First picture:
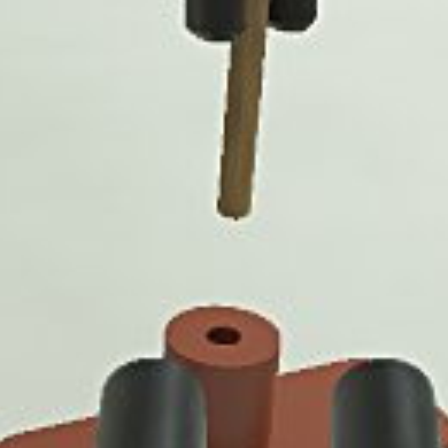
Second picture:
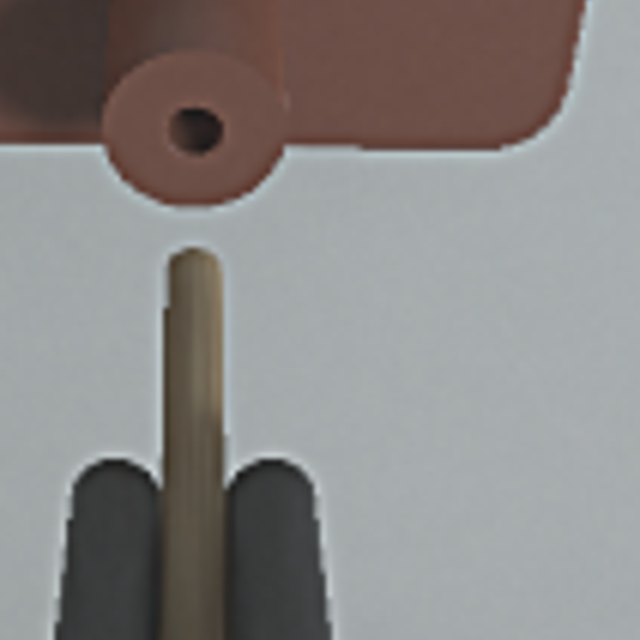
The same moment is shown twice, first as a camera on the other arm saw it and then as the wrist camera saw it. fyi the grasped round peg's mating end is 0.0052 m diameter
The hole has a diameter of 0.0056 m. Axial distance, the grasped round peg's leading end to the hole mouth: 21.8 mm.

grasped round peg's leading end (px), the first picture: (233, 213)
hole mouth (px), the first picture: (223, 335)
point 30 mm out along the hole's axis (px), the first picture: (238, 165)
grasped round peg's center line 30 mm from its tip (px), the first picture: (249, 29)
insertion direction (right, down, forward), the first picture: [-0.09, 0.84, 0.53]
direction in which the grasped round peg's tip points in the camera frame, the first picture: [-0.09, 0.84, 0.53]
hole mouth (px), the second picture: (194, 132)
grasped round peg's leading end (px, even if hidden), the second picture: (193, 267)
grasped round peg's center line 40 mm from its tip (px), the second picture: (193, 594)
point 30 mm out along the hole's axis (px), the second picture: (194, 325)
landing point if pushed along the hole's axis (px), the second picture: (193, 132)
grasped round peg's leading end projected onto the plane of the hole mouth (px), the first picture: (222, 335)
